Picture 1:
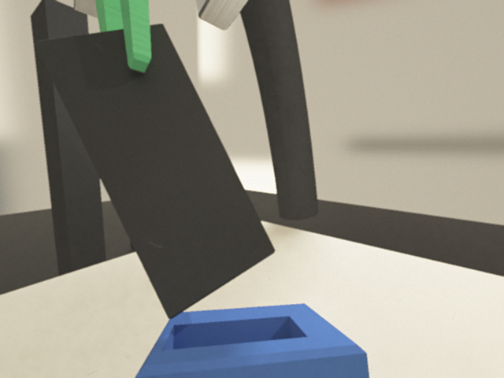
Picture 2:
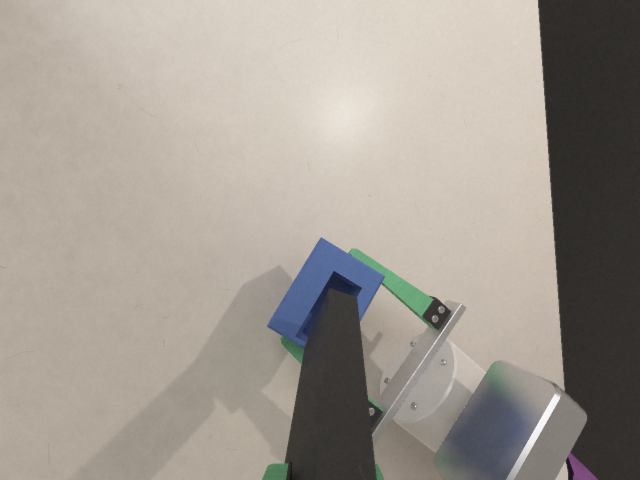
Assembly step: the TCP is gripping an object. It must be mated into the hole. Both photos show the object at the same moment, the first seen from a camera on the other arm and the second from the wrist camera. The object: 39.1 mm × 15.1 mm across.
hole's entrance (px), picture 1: [235, 330]
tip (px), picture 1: [223, 279]
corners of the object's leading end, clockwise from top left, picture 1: [171, 306], [259, 251], [273, 253], [172, 318]
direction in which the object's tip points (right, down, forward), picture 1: [0.44, 0.90, -0.02]
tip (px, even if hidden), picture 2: [329, 322]
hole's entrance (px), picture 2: [329, 311]
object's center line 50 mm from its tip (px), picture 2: [325, 399]
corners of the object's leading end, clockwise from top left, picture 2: [330, 288], [355, 297], [329, 353], [306, 345]
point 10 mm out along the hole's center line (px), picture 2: [331, 313]
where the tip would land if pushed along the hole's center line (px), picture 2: [326, 318]
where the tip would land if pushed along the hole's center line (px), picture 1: [223, 332]
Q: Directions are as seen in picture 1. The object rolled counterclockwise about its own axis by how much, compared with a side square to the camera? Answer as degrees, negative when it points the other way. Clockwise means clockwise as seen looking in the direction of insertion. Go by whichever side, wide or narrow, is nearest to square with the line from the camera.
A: 7
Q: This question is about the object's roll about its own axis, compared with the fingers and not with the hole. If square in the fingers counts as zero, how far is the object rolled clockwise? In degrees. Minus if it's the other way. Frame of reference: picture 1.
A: 21
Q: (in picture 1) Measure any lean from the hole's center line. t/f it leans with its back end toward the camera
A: true
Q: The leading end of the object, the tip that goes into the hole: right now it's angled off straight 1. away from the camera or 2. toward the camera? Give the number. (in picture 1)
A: 1
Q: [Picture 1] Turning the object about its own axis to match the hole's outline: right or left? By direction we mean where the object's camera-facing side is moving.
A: left
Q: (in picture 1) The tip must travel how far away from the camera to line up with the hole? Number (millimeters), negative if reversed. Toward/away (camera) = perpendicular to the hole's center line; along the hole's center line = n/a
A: 0.6
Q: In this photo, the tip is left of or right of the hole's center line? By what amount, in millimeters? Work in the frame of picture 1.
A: left, 4.1 mm
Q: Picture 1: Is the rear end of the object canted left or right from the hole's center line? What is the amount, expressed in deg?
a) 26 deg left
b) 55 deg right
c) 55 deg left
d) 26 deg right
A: a
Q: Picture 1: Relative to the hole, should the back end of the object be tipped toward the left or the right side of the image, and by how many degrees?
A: Toward the right side, 26 degrees
